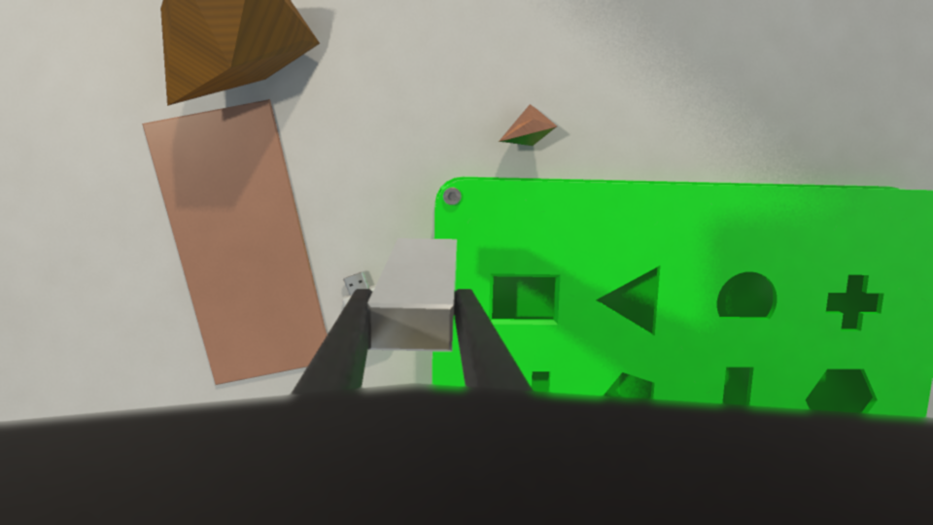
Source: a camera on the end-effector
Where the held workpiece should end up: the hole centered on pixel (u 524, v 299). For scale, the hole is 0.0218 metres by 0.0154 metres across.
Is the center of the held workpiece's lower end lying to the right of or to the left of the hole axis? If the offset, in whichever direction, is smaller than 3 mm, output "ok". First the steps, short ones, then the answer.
Leading end at (427, 255), hole at (524, 299)
Gap along the axis ≈ 43.5 mm
Pushed straight in, it lands at (427, 233)
Its miss has a component of 96.6 px to the left
Scale that way ≈ 2.95 px/mm
Offset = 96.6 / 2.95 = 32.7 mm
Answer: left
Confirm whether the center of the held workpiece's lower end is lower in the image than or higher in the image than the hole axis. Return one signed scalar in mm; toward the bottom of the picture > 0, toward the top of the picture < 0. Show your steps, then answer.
Leading end at (427, 255), hole at (524, 299)
Gap along the axis ≈ 43.5 mm
Pushed straight in, it lands at (427, 233)
Its miss has a component of 67.1 px toward the top of the picture
Scale that way ≈ 2.9 px/mm
Offset = 67.1 / 2.9 = 23.1 mm
Answer: -23.1
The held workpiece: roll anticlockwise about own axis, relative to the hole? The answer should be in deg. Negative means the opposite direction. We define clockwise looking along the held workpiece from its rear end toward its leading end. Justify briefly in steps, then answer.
Across its leading end, its midline runs from (400, 254) to (454, 255)
Matched to the hole, that would run from (400, 254) to (454, 255)
So it's rolled about 0°
Answer: 0
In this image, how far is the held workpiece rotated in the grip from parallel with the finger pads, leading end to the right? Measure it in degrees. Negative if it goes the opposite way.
4
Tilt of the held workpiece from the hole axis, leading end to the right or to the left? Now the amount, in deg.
right, 3°
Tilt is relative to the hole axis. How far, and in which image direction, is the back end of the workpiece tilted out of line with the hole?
3° to the left
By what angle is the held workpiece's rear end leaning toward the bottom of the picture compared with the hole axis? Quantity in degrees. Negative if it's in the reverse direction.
4
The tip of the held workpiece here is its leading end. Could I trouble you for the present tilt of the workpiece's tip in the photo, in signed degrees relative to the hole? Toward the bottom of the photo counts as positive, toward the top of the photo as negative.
-4°
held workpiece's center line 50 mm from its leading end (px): (412, 319)
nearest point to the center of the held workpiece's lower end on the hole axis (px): (547, 336)
